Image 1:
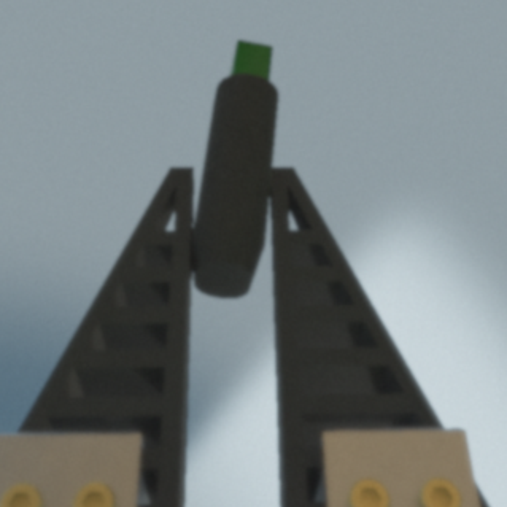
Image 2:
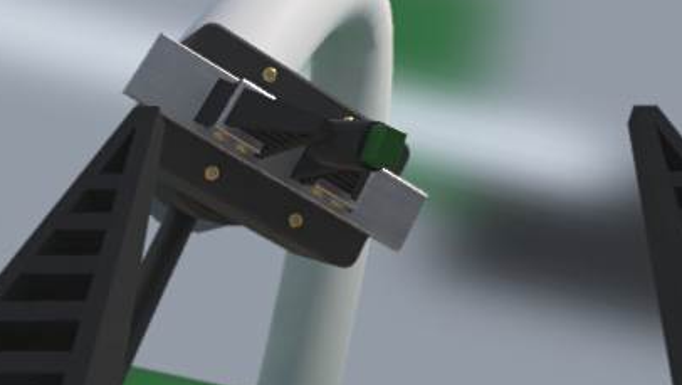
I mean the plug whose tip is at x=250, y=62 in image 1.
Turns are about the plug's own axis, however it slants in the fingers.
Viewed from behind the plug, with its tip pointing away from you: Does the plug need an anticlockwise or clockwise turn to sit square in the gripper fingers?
anticlockwise
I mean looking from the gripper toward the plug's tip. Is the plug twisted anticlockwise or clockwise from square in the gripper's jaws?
clockwise
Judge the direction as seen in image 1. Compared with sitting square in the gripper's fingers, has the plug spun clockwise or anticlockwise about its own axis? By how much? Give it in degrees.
8.5° clockwise
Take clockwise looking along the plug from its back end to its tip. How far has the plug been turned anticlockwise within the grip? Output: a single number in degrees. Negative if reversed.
-8.5
